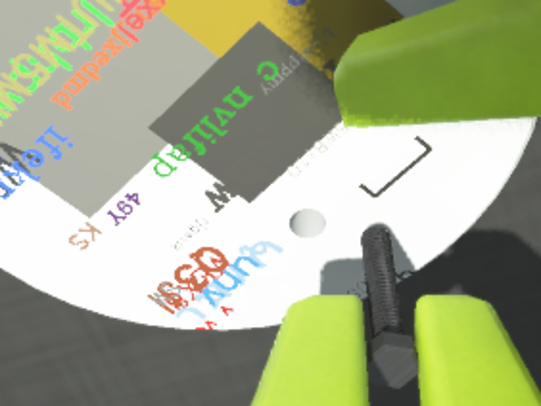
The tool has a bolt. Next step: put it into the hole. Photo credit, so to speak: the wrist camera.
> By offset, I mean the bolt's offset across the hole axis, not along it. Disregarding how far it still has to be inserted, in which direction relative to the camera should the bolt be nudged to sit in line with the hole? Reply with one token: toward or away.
toward

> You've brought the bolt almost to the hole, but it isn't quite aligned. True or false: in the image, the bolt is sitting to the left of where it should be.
False

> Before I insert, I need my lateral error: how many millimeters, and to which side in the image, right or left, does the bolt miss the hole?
6.5 mm, right
